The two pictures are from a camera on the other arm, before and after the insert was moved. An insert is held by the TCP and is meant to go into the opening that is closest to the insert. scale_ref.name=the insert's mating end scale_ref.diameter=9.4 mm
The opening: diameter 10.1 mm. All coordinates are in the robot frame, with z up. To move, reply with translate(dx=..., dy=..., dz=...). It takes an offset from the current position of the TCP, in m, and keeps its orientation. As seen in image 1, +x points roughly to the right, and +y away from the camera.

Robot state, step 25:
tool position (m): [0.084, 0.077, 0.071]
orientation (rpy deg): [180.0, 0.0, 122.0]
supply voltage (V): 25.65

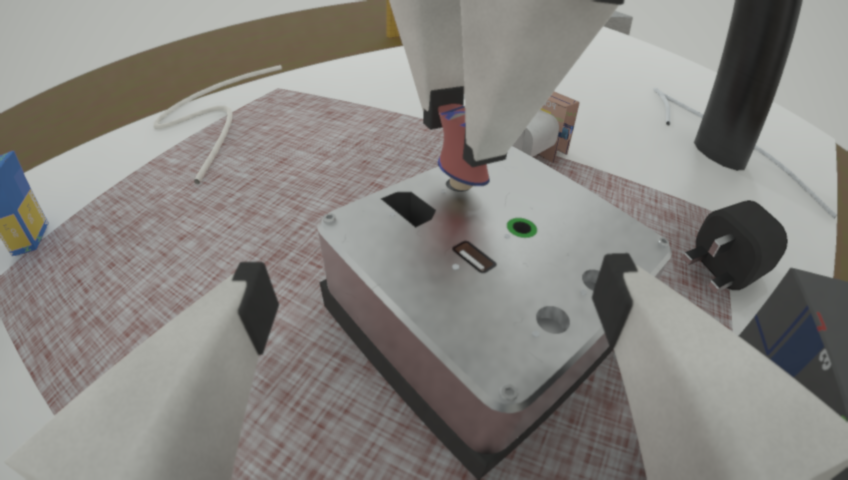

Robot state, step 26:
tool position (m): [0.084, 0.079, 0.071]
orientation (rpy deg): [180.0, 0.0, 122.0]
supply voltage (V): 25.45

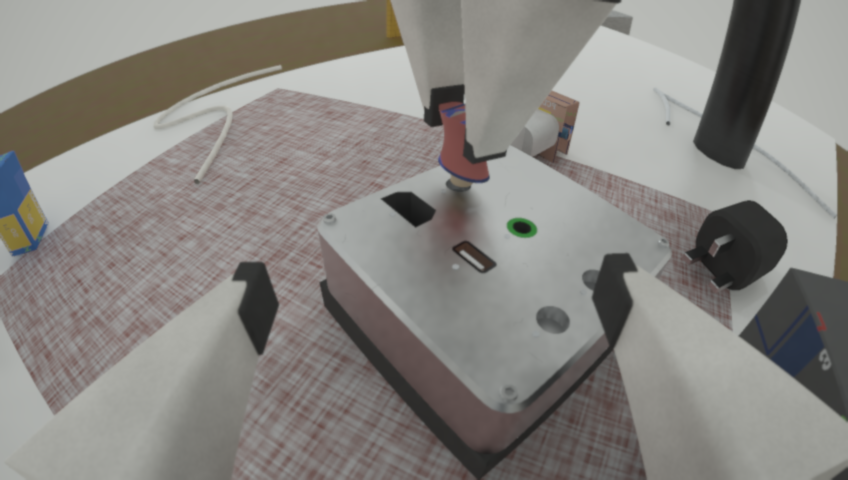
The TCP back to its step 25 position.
translate(dx=0.000, dy=-0.002, dz=0.000)
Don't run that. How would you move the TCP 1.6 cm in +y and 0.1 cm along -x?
translate(dx=-0.001, dy=0.016, dz=0.000)
